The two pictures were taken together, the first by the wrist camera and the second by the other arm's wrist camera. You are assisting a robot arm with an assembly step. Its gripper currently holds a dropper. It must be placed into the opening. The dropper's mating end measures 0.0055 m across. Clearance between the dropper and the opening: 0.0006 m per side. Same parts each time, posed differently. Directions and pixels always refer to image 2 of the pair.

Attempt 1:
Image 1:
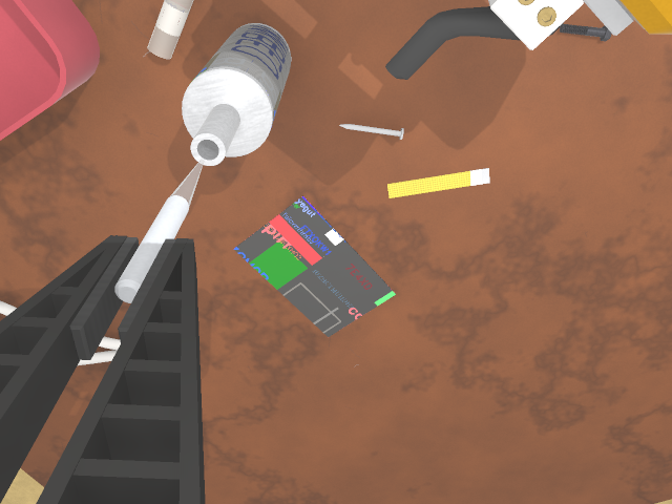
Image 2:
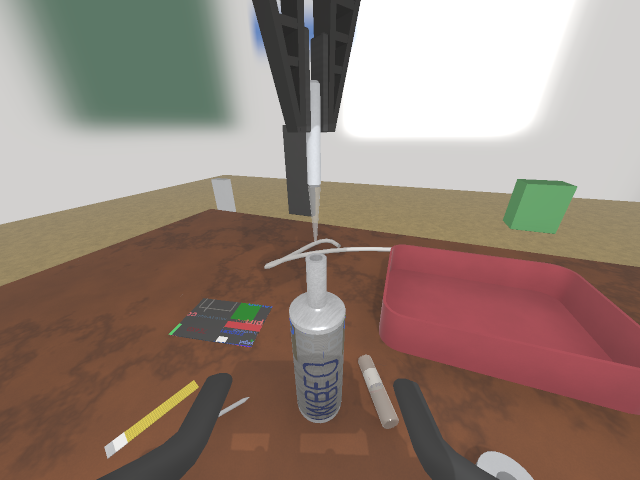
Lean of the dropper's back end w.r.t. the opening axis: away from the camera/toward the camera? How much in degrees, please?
0°
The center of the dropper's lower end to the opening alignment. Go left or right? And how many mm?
Right, 0.1 mm
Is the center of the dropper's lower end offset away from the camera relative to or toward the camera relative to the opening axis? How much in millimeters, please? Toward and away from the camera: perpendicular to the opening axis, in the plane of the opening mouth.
Away, 0.1 mm
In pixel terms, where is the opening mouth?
(316, 257)
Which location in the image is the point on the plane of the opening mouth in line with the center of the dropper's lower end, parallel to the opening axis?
(315, 257)

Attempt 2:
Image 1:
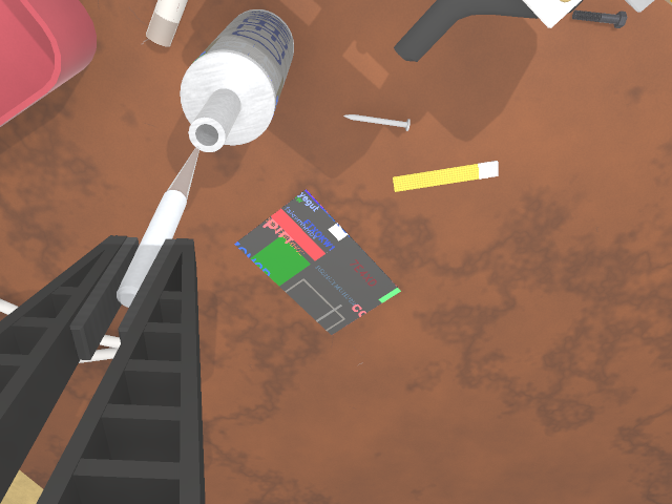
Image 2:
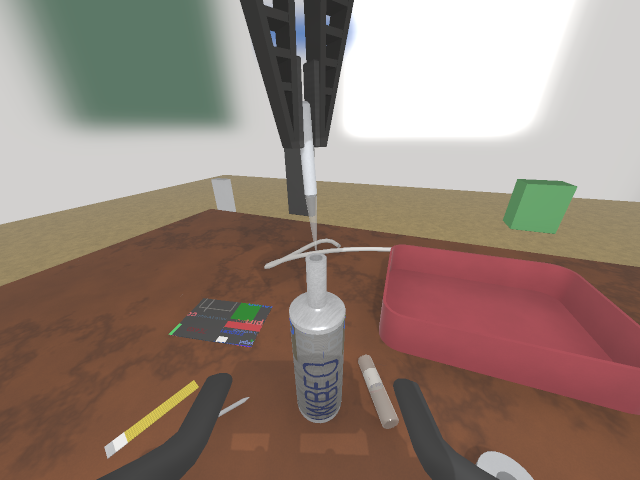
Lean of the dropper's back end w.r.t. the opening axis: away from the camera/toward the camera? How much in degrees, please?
Away, 3°
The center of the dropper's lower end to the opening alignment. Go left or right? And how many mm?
Left, 0.1 mm
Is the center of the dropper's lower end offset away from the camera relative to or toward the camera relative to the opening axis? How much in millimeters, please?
Away, 3.8 mm
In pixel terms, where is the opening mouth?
(316, 257)
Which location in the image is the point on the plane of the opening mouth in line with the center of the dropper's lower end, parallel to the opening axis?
(316, 254)

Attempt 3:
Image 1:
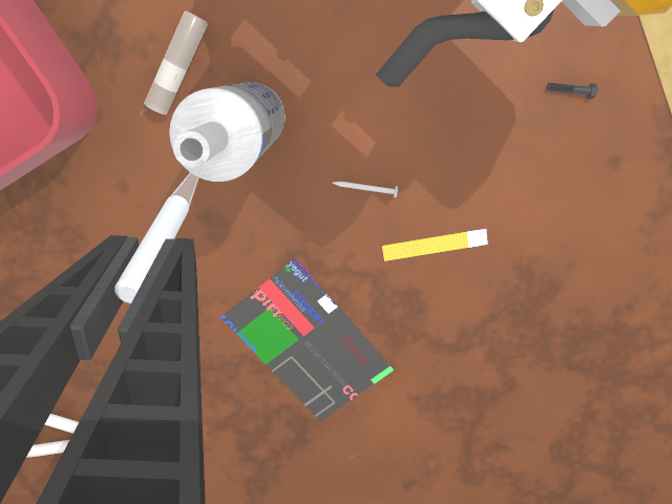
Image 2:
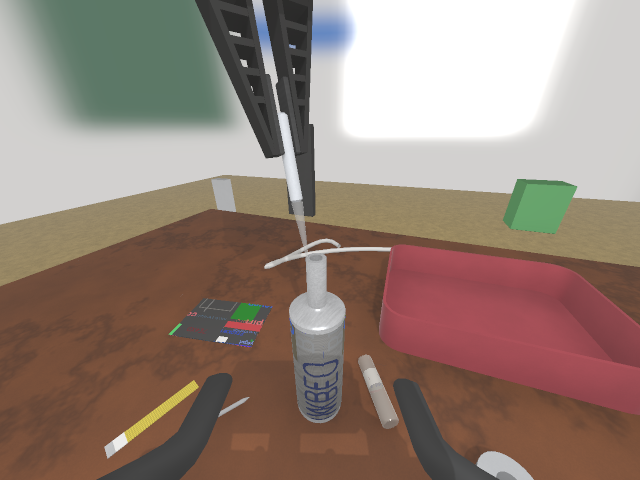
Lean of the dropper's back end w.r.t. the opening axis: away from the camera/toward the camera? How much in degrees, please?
Away, 11°
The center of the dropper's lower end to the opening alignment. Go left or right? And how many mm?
Right, 4.4 mm
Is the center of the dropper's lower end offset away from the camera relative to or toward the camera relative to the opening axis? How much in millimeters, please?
Away, 0.6 mm
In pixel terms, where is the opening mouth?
(316, 257)
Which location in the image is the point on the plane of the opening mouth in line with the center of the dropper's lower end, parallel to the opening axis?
(307, 257)

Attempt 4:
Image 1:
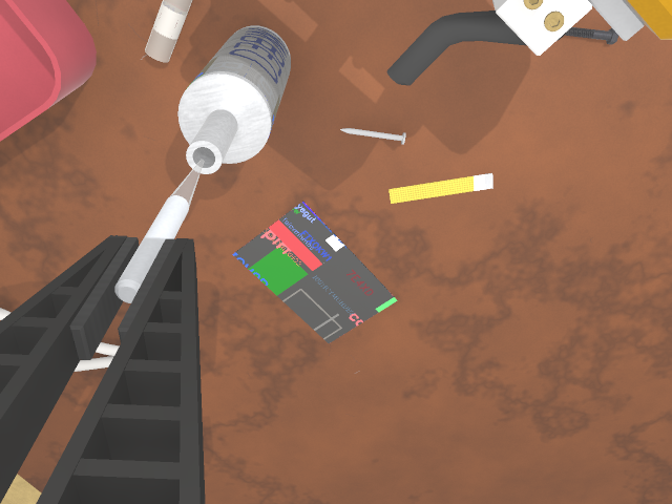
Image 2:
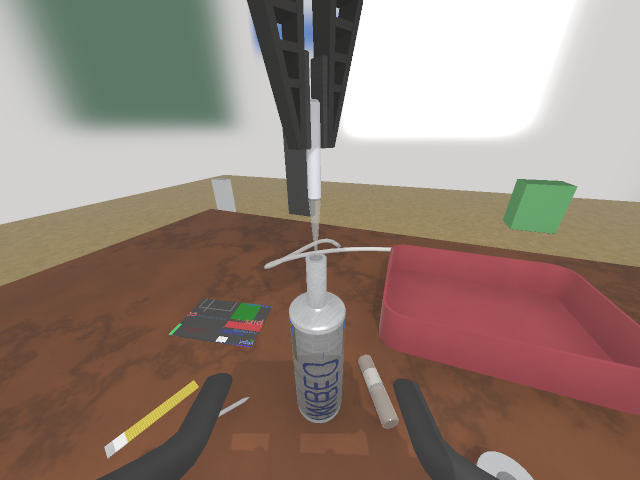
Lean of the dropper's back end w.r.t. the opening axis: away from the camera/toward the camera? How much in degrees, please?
0°
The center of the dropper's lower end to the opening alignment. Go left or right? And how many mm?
0.0 mm
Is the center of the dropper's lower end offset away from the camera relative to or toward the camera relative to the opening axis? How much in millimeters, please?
0.0 mm
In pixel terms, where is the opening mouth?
(316, 257)
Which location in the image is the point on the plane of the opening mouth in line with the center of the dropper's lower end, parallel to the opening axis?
(316, 257)

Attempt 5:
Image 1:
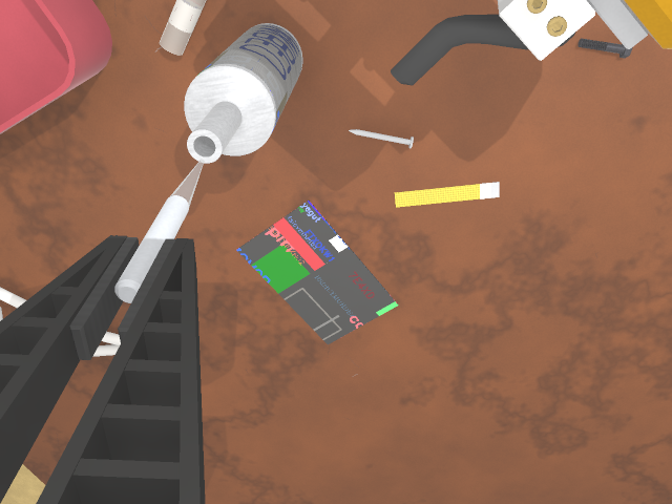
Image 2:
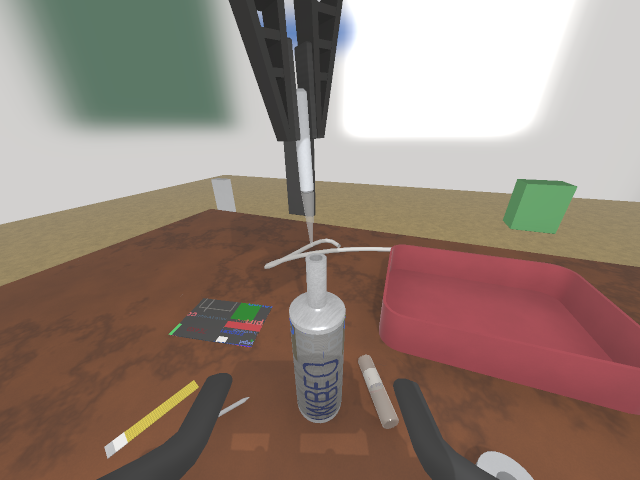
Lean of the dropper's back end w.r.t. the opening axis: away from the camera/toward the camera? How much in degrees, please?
Toward, 1°
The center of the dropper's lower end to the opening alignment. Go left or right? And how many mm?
Right, 1.9 mm
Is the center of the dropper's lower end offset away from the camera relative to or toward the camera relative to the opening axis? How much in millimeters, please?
Away, 1.3 mm
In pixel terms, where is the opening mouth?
(316, 257)
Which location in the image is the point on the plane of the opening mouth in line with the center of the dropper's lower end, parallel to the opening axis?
(312, 256)
